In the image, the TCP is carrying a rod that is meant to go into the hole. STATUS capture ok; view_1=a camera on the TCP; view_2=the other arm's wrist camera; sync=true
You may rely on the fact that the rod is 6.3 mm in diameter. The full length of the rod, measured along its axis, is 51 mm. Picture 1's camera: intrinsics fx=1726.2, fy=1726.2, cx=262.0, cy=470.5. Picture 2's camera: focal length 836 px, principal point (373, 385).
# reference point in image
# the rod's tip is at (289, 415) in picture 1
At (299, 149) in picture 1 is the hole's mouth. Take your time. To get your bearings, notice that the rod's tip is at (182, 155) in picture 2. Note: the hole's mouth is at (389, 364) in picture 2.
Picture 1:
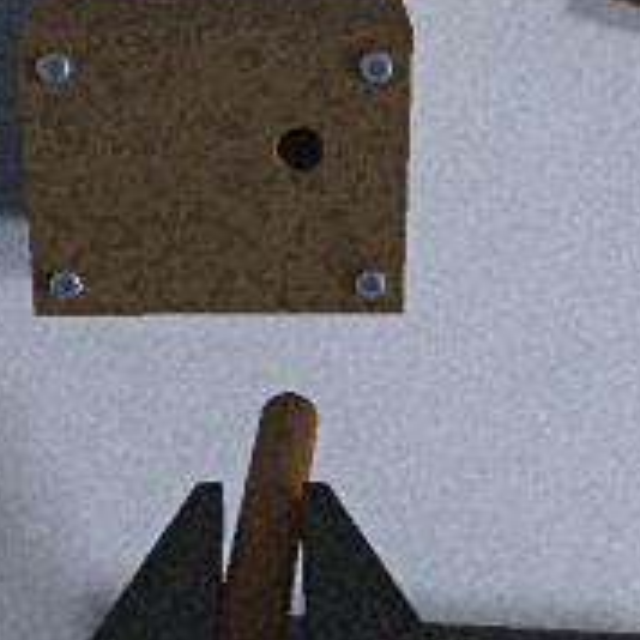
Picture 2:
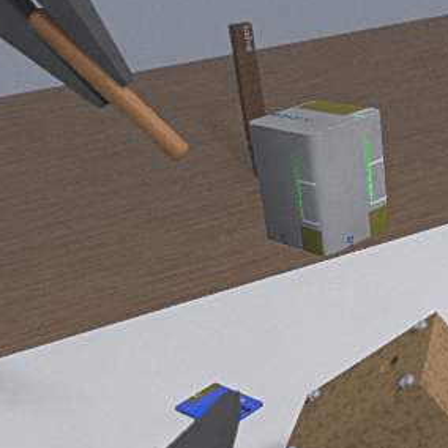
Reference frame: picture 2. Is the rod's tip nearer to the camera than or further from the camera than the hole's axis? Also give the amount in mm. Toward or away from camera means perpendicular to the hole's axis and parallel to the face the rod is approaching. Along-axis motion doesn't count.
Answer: 3.4 mm nearer
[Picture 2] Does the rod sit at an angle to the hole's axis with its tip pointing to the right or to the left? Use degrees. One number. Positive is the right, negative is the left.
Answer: 5
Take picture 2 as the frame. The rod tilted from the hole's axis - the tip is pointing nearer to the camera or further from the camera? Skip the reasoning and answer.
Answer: Nearer
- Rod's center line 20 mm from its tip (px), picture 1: (274, 500)
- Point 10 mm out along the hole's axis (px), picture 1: (300, 167)
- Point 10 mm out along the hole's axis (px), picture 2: (369, 341)
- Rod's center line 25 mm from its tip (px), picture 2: (112, 89)
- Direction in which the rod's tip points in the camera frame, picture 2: [0.70, 0.65, 0.29]
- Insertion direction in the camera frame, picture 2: [0.63, 0.70, 0.33]
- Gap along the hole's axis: 88.7 mm
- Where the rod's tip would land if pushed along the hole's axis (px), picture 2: (380, 376)
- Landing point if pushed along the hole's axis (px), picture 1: (281, 182)
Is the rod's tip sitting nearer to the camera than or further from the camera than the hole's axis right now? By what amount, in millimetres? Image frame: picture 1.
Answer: 5.0 mm further
